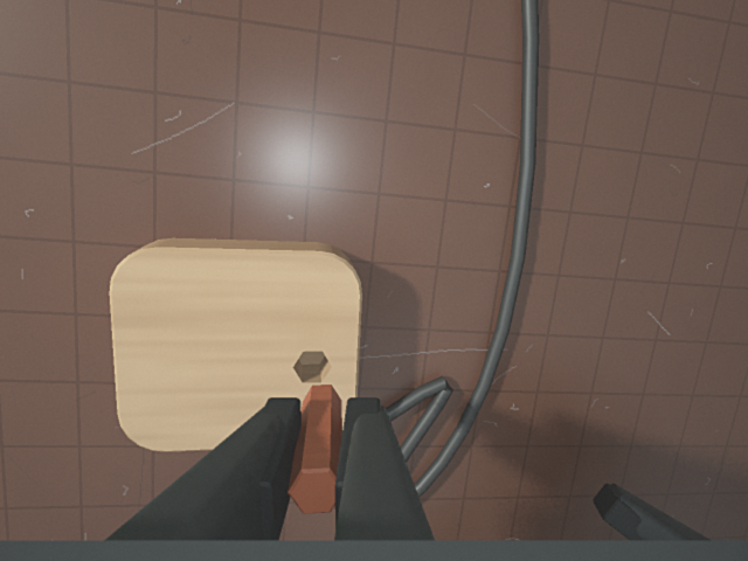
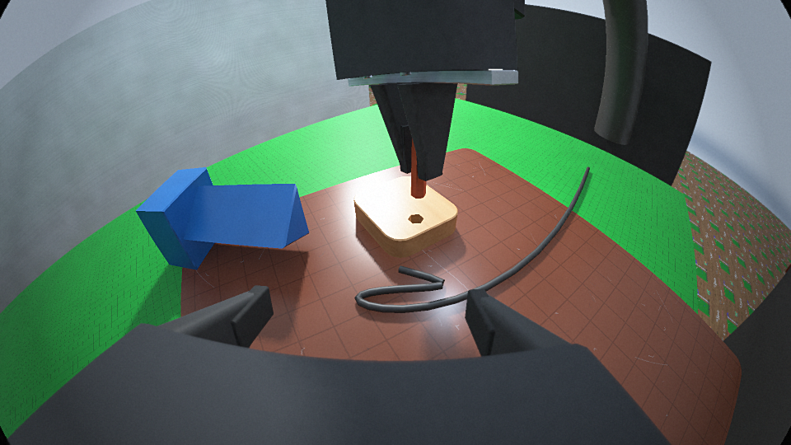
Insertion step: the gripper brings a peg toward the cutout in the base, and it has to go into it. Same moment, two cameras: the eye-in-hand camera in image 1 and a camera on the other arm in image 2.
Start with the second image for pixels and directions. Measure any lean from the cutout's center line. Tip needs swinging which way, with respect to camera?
Away from the camera.

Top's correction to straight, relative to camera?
6.0° toward the camera.

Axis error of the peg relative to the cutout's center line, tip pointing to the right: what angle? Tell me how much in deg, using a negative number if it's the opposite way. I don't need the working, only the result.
-0.3

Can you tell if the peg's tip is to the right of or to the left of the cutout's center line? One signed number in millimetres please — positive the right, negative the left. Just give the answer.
1

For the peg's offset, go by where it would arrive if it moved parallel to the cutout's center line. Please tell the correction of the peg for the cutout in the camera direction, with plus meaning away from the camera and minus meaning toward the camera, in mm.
+1 mm

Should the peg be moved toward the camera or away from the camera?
away from the camera

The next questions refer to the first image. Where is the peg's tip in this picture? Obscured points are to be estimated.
(322, 399)

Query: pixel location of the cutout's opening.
(312, 367)

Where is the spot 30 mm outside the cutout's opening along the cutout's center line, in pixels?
(316, 420)

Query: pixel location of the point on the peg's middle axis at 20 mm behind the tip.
(319, 439)

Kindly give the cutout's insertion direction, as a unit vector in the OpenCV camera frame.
[-0.16, -0.22, 0.96]

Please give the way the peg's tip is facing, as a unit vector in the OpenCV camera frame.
[-0.09, -0.15, 0.98]

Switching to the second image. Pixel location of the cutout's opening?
(415, 218)

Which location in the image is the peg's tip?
(418, 195)

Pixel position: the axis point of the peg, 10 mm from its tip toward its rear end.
(418, 181)

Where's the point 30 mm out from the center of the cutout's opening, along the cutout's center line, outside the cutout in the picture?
(417, 180)

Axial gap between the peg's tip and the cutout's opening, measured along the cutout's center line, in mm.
20 mm

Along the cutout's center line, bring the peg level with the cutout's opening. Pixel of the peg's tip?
(417, 220)

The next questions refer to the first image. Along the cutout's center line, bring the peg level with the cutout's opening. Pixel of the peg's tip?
(318, 367)

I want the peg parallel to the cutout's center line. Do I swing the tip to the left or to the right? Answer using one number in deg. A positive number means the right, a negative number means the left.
-4.1
